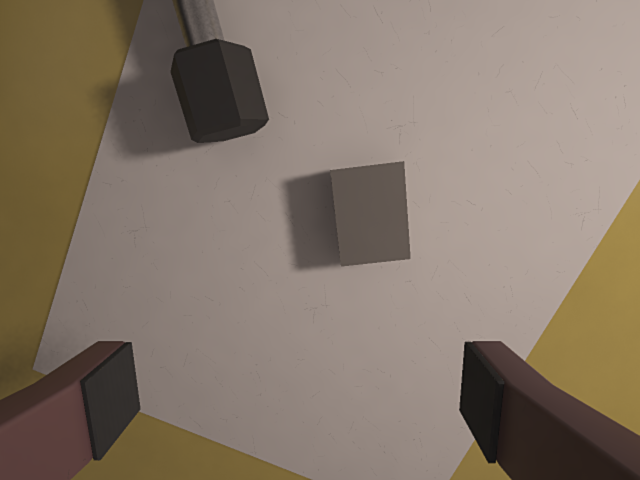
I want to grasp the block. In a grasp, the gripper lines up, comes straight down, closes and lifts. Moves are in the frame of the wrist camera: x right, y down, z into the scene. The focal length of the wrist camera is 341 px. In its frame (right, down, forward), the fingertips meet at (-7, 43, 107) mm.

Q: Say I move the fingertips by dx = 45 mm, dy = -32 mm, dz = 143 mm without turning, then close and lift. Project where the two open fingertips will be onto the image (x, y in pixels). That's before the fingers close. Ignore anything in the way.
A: (301, 255) and (441, 254)

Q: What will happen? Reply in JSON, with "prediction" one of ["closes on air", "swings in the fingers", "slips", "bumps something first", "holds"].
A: {"prediction": "holds"}
